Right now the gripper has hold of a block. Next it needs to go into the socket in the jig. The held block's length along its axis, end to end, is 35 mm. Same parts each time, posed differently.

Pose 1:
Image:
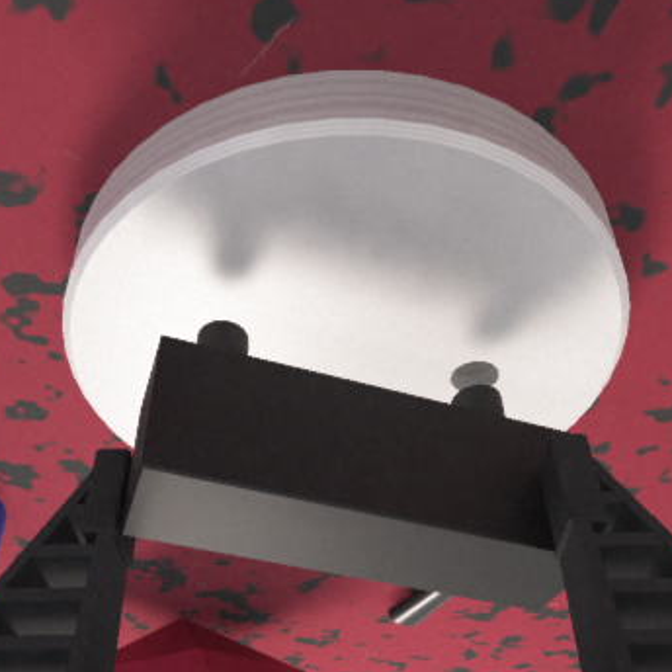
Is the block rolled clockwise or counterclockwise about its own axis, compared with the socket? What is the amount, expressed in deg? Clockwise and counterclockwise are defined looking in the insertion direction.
clockwise, 22°

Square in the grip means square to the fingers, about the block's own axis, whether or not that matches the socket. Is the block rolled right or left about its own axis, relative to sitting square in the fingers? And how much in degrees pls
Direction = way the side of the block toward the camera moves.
right, 22°

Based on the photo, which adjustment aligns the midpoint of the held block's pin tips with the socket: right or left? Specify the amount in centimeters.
left, 0.08 cm
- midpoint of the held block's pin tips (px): (354, 368)
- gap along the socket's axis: 0.75 cm

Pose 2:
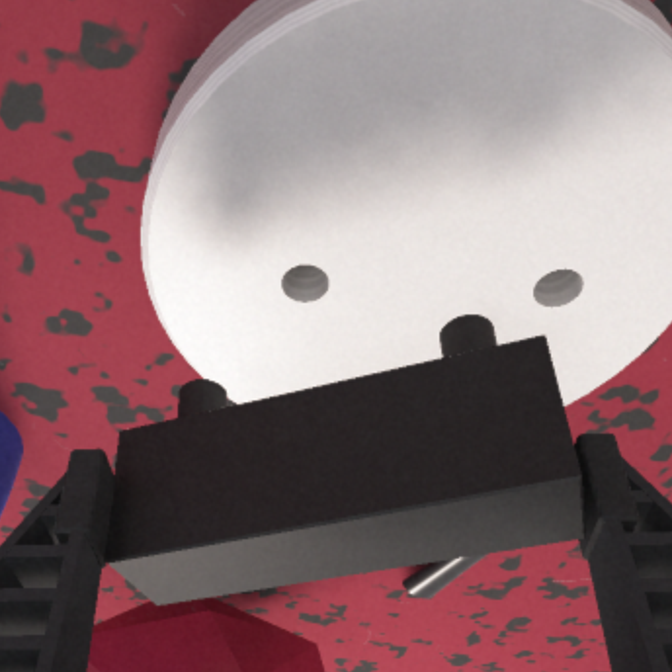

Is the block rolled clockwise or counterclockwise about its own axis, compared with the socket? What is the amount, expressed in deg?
counterclockwise, 20°

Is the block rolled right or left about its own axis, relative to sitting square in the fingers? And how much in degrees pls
left, 15°

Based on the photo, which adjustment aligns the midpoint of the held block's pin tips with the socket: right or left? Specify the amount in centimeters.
right, 1.86 cm
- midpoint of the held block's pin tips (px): (328, 362)
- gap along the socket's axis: 1.91 cm

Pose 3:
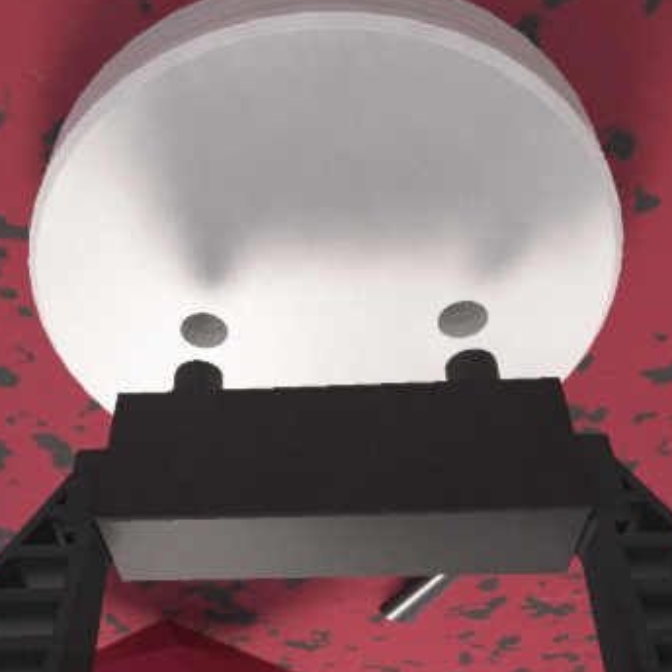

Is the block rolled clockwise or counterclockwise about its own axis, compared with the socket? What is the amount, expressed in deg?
0°

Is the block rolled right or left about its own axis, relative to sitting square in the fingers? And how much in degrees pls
0°

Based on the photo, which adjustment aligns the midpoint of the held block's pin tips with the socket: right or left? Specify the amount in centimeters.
0.00 cm
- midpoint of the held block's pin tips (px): (332, 369)
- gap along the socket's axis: 1.07 cm
